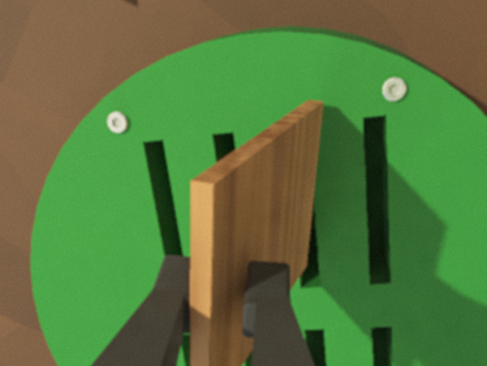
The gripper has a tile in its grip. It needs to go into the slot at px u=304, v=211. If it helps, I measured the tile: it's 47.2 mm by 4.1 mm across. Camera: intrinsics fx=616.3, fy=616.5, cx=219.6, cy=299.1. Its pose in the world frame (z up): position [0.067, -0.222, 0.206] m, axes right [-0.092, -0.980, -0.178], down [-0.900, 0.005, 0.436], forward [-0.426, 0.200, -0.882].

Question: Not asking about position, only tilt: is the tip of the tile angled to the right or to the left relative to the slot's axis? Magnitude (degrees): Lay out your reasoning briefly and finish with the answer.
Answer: Tip at (307, 188)
50 mm back along its center line: (247, 256)
If it were straight, that would be at (294, 254)
The difference has a component of 46.3 px to the left
At about 4.78 px/mm, that's 46.3 / 4.78 = 9.7 mm
Its back end leans asin(9.7 / 50) = 11° that way, so its tip points to the right
Final answer: Right, 11 degrees
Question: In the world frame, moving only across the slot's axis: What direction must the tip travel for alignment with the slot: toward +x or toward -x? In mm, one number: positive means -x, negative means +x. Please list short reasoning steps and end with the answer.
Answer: Move to the right ≈ 0.3 mm, along [-0.21, -0.98, 0.00]
Move away from the viewer ≈ 8.2 mm, along [-0.98, 0.21, 0.00]
x: 0.3 × -0.21 + 8.2 × -0.98 = -8.1 mm
Final answer: 8.1
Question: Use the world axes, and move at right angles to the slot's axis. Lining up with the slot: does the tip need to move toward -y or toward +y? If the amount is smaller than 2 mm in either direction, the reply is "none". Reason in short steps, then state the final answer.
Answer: Move to the right ≈ 0.3 mm, along [-0.21, -0.98, 0.00]
Move away from the viewer ≈ 8.2 mm, along [-0.98, 0.21, 0.00]
y: 0.3 × -0.98 + 8.2 × 0.21 = 1.4 mm
Final answer: none
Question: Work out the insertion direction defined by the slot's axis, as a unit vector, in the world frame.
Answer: [0.00, 0.00, -1.00]
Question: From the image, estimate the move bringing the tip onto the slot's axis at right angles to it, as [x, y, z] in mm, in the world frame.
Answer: [-8.1, 1.4, 0.0]
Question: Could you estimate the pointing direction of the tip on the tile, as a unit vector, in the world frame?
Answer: [0.01, -0.20, -0.98]
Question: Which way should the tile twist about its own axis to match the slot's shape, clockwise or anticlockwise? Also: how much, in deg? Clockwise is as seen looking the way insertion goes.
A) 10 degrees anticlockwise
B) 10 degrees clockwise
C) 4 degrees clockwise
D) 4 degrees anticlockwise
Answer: A
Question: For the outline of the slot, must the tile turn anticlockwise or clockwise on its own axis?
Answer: Anticlockwise
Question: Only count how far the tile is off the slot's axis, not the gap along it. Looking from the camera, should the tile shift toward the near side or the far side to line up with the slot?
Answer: Far side
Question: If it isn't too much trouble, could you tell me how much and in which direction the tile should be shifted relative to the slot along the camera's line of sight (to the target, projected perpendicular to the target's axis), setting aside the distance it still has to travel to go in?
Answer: 8.2 mm away from the camera
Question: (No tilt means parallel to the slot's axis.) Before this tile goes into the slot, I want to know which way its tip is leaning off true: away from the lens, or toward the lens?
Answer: Toward the lens
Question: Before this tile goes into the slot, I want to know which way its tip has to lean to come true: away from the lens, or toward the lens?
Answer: Away from the lens
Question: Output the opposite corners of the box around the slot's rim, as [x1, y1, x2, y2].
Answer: [285, 124, 320, 288]
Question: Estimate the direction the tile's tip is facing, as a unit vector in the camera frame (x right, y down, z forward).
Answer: [0.37, -0.44, 0.82]
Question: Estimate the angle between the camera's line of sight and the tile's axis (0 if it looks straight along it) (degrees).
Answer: 22 degrees
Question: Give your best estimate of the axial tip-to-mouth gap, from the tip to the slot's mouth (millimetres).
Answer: 4.5 mm
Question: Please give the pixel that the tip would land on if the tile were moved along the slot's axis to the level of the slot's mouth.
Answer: (308, 183)
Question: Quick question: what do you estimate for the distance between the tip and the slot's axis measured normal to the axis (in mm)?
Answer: 8.2 mm
